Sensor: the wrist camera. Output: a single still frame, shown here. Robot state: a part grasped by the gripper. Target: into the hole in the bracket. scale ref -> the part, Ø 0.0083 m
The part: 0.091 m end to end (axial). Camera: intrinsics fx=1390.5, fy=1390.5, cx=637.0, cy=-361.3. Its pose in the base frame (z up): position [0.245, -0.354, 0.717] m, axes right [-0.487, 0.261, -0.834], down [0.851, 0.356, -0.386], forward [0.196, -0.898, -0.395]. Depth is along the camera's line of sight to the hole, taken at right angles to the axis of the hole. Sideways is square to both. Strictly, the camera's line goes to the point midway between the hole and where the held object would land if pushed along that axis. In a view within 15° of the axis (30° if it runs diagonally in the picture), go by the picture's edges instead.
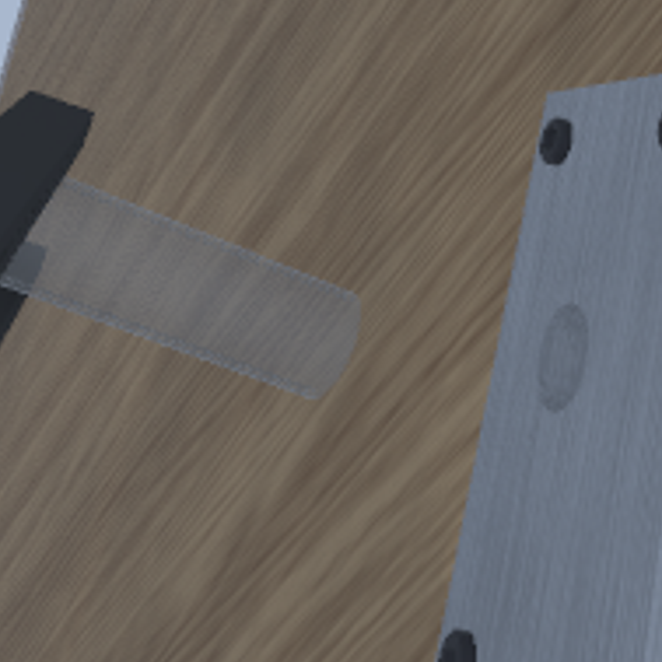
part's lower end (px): (332, 344)
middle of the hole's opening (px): (562, 356)
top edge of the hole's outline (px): (572, 303)
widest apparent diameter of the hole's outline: 111 px
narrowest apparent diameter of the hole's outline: 48 px
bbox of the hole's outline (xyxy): [537, 303, 588, 412]
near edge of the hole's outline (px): (586, 361)
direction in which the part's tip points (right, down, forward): [0.77, 0.52, 0.38]
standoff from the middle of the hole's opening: 23.6 mm
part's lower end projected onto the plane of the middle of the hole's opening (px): (573, 393)
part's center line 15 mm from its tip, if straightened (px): (157, 309)
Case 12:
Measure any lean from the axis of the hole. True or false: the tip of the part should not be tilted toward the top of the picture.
False
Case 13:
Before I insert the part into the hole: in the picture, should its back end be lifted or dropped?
Dropped
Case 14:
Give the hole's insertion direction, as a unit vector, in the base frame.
[0.00, 0.00, -1.00]
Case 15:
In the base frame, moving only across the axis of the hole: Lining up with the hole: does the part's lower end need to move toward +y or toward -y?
-y
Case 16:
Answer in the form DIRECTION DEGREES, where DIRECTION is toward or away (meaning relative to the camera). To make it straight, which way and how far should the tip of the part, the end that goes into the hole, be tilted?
toward 3.5
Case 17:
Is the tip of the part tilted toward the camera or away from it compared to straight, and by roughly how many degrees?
Away from the camera, 3.5°
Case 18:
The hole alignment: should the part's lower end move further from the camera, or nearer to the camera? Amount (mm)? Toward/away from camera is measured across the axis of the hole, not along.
further, 3.2 mm
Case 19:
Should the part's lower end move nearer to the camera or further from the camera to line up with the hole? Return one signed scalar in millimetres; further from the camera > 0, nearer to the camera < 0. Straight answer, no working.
3.2
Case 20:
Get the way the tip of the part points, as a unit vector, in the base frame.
[0.14, 0.05, -0.99]
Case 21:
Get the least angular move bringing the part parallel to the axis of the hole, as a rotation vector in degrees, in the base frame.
[-3, 8, 0]
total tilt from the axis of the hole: 8.6°
